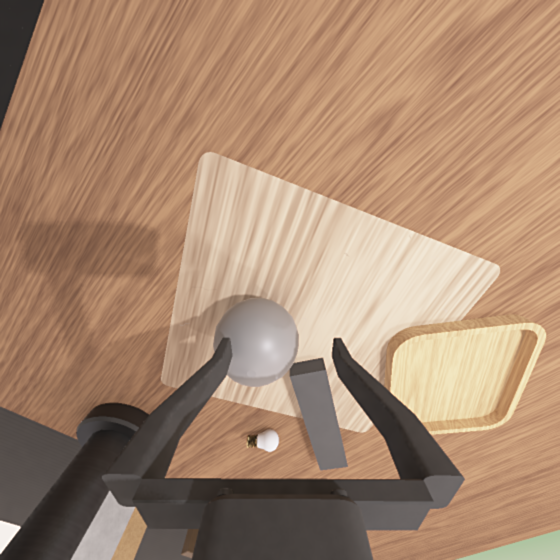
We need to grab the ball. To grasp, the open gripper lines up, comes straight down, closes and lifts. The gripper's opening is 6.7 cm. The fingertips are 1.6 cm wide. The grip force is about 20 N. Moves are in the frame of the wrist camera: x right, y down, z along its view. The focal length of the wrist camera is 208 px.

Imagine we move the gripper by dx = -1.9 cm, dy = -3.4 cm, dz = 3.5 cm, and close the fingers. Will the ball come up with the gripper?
No.

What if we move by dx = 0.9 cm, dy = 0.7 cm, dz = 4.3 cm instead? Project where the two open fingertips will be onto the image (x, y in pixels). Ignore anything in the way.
(253, 339) and (330, 339)

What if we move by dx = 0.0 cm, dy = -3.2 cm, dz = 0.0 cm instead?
(231, 299) and (332, 299)

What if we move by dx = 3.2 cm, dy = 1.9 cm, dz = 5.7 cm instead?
(279, 347) and (350, 347)
